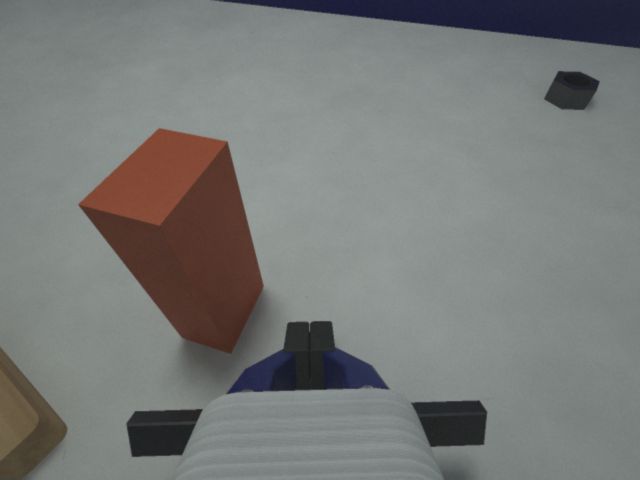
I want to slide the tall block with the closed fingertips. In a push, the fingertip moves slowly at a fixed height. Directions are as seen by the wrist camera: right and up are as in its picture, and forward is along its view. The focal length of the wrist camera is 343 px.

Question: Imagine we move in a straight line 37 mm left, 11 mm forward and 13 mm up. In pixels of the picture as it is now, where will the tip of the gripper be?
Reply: (232, 306)

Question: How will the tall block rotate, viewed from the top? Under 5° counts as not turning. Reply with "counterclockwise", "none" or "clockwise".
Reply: none

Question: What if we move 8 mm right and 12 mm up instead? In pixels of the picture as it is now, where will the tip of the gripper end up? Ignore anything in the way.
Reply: (328, 313)
